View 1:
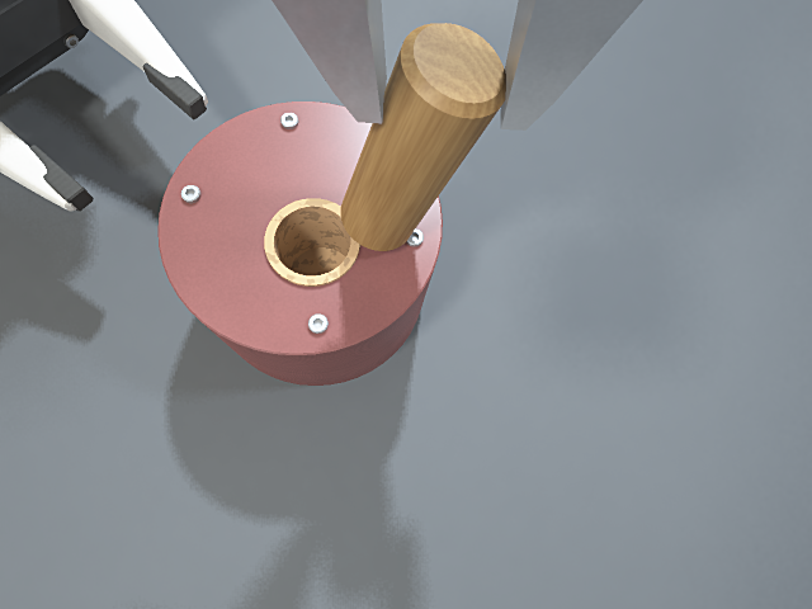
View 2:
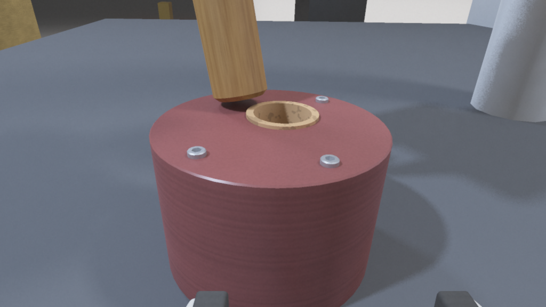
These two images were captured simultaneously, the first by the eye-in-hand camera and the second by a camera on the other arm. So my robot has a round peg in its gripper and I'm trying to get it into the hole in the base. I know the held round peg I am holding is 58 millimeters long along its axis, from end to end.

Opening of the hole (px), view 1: [312, 240]
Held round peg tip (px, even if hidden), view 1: [376, 219]
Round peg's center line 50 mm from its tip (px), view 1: [443, 92]
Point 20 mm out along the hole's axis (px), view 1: [303, 204]
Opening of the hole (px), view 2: [282, 112]
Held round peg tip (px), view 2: [241, 97]
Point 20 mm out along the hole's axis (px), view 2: [284, 54]
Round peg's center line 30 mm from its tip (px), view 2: [225, 12]
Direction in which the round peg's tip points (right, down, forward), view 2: [0.15, 0.94, 0.31]
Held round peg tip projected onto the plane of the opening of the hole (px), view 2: [241, 102]
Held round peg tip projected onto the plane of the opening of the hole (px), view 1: [376, 223]
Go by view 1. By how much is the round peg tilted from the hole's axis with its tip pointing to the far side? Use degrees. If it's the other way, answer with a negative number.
0
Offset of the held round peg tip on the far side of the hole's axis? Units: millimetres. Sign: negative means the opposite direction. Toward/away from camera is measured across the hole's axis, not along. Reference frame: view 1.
+3.5
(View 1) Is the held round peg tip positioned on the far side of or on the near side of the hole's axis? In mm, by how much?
Far side, 3.5 mm
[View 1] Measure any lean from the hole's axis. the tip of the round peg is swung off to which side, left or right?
left
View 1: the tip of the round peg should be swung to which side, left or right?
right
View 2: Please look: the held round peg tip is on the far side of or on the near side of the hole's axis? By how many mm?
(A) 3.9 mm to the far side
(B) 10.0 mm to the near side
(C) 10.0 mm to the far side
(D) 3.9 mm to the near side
C
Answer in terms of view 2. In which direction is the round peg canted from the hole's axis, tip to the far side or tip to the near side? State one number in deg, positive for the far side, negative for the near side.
-10
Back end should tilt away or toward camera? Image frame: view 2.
toward
